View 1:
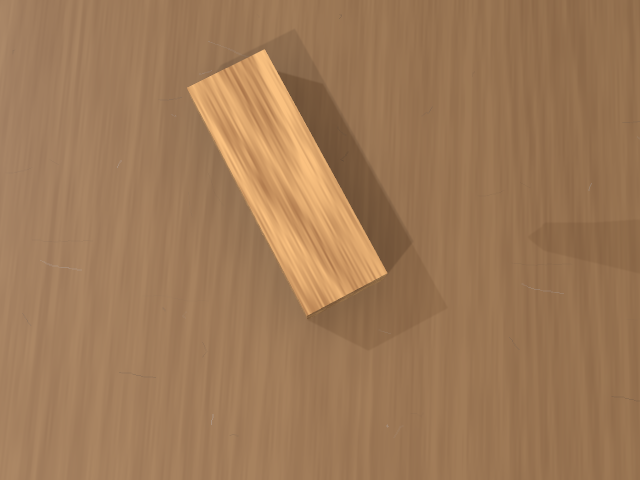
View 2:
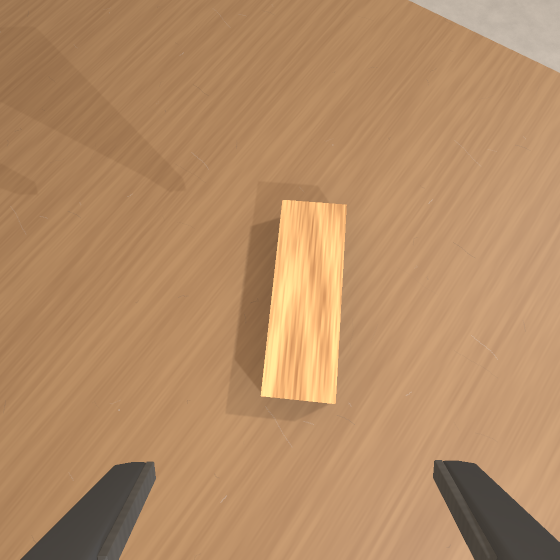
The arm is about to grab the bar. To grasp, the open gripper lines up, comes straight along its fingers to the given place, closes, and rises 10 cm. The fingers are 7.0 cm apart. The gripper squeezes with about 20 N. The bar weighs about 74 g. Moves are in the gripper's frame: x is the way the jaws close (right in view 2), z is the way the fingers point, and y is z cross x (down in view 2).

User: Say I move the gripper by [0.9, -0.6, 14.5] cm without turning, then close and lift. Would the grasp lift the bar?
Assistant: Yes.

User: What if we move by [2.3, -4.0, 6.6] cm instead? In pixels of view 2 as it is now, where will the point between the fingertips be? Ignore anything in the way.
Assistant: [346, 263]

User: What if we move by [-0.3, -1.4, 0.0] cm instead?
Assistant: [278, 420]
